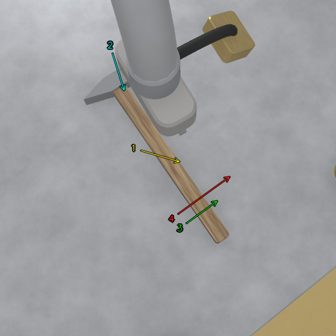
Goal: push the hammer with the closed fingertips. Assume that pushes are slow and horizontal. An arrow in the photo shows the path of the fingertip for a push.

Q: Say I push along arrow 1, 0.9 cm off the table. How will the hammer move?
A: It slides, and turns counterclockwise by about 15° (seen from above).
